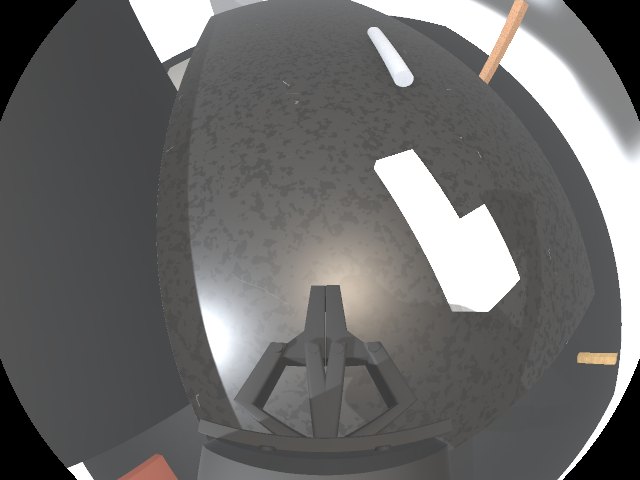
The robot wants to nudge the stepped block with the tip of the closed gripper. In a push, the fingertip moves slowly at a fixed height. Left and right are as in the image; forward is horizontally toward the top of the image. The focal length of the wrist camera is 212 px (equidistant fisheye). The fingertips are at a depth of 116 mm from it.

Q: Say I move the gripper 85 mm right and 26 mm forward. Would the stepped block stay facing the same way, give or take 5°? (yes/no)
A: yes

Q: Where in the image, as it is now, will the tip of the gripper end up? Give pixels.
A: (452, 244)

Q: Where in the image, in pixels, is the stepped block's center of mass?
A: (457, 242)

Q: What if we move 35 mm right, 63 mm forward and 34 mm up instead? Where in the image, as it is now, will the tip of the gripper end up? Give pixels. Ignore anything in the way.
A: (392, 159)

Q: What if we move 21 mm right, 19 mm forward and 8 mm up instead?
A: (364, 254)

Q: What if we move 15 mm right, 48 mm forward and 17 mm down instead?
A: (347, 222)
